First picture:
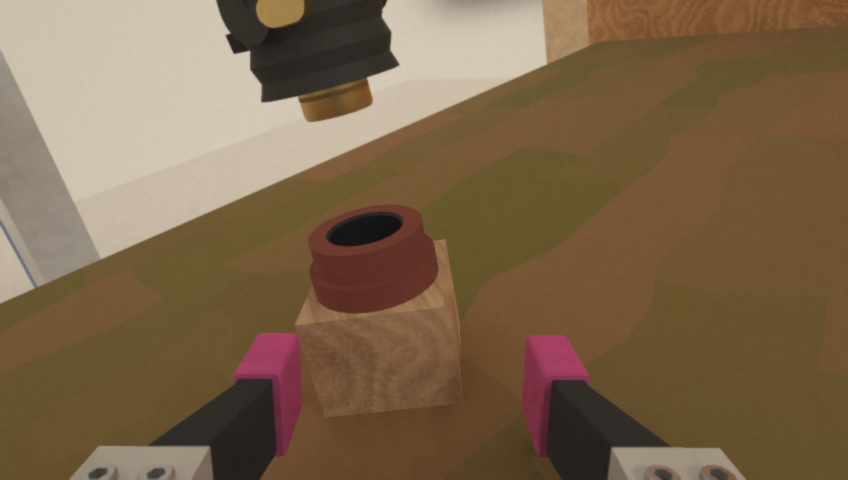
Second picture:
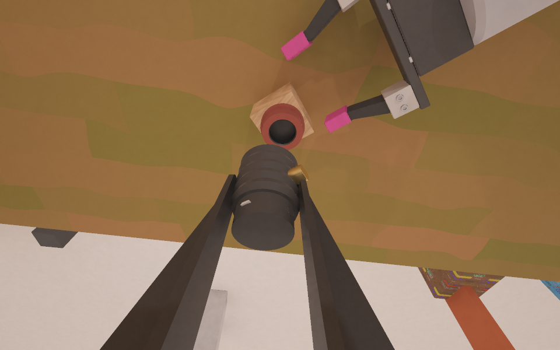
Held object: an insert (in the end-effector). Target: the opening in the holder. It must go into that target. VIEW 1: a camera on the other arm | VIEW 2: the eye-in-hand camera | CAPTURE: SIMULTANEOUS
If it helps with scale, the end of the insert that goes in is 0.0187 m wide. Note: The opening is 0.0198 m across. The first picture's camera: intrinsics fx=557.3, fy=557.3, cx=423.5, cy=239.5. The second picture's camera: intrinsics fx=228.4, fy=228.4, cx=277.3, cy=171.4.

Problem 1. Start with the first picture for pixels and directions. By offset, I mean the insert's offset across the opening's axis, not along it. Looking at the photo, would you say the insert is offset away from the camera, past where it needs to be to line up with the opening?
Yes
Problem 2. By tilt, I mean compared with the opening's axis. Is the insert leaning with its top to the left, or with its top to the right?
Top to the left
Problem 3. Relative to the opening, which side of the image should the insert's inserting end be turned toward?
Left
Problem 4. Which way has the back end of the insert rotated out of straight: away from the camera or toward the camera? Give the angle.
Away from the camera, 4°
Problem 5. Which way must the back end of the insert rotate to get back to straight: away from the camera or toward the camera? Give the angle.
Toward the camera, 4°
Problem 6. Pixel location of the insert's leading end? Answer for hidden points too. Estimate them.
[339, 112]
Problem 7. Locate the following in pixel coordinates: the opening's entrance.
[365, 228]
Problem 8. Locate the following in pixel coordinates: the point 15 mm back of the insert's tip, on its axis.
[322, 54]
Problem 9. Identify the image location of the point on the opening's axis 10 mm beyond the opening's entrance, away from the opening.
[356, 193]
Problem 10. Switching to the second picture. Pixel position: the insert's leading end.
[269, 161]
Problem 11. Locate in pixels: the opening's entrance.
[282, 132]
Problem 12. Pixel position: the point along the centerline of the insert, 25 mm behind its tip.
[267, 186]
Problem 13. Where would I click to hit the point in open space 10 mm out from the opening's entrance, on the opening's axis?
[282, 138]
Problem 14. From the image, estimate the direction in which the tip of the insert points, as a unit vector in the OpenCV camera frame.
[0.03, -0.64, 0.77]
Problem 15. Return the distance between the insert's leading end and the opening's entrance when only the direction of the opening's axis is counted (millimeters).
29
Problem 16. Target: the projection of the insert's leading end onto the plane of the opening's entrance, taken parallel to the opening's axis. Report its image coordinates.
[271, 141]
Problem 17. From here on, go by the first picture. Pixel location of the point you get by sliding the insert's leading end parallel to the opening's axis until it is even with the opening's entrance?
[364, 213]
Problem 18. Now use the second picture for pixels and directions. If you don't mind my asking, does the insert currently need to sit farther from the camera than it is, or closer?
closer
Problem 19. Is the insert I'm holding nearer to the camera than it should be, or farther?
It's farther than it should be.
